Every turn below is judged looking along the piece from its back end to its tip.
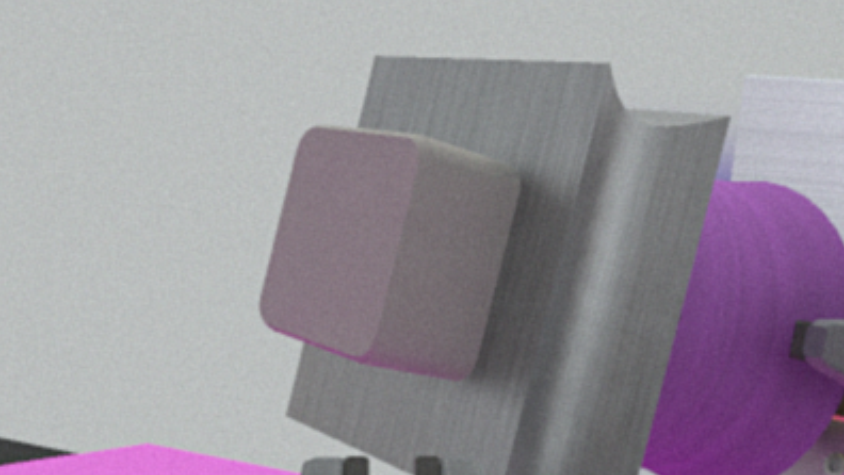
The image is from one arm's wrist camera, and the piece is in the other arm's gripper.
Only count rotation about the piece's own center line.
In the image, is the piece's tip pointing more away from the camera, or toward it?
Toward

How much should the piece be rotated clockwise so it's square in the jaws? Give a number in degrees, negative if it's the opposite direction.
4
